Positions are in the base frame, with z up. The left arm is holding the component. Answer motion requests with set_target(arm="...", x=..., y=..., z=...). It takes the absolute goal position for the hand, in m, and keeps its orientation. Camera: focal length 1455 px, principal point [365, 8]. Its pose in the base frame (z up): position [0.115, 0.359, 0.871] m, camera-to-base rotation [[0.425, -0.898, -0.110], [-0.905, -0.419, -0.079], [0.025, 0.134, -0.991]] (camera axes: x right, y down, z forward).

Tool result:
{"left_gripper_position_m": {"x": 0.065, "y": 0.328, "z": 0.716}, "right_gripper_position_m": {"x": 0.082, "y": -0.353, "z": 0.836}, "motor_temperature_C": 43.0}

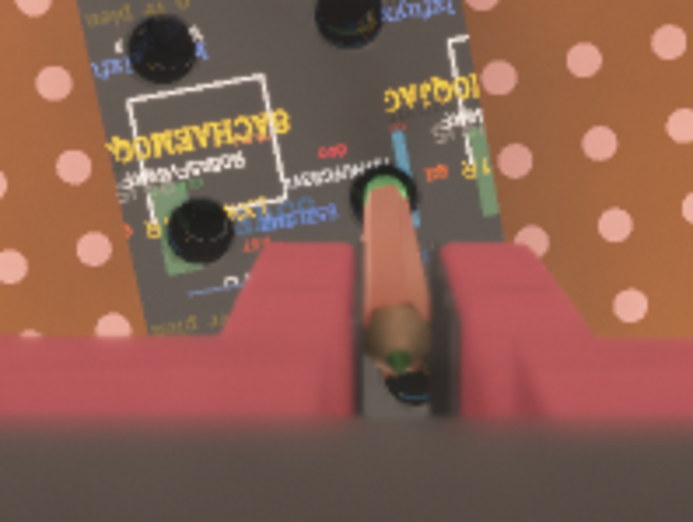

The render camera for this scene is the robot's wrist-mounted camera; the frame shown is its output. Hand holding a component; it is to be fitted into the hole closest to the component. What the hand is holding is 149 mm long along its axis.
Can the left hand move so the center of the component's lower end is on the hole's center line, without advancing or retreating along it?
set_target(arm="left", x=0.063, y=0.327, z=0.716)

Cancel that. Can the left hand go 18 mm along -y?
set_target(arm="left", x=0.065, y=0.310, z=0.716)
